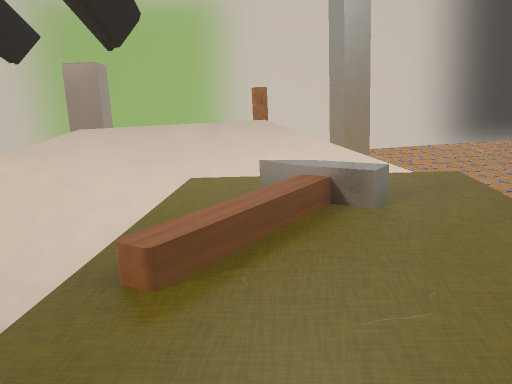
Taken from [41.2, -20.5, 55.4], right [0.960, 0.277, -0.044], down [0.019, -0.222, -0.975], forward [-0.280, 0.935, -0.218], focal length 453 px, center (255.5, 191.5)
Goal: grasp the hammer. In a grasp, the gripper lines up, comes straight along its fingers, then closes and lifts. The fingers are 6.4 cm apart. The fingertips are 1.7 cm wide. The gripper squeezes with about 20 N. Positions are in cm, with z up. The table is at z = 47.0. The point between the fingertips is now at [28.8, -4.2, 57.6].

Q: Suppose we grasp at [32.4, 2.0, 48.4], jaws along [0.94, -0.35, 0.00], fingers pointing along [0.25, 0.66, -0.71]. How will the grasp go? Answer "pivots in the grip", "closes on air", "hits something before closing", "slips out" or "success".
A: pivots in the grip
